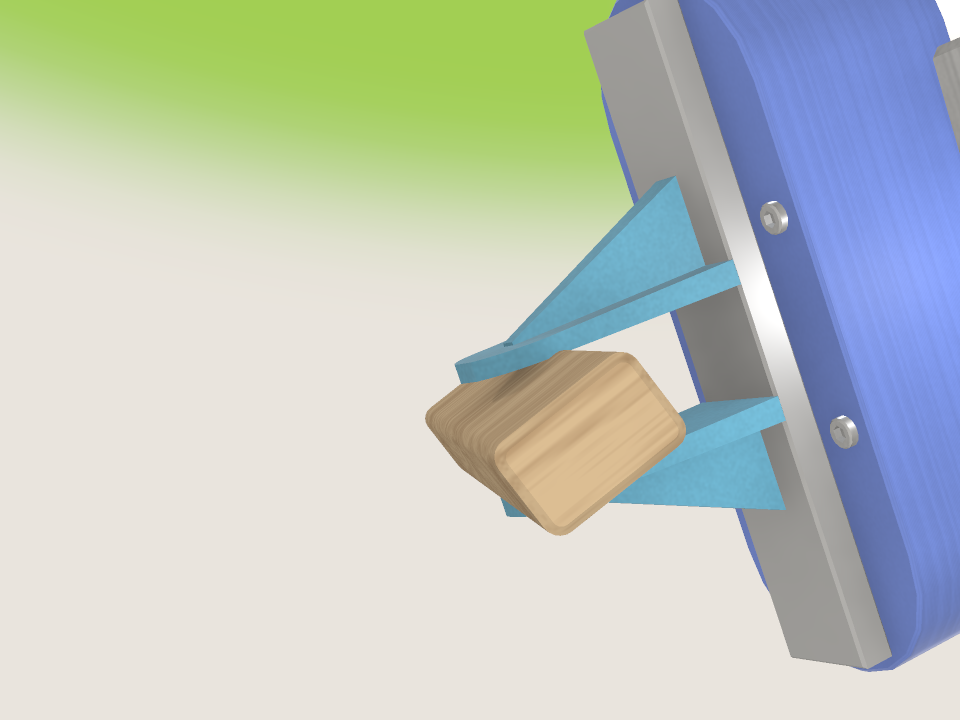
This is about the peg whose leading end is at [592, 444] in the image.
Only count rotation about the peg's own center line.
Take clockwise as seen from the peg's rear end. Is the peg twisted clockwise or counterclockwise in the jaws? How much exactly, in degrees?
19° clockwise
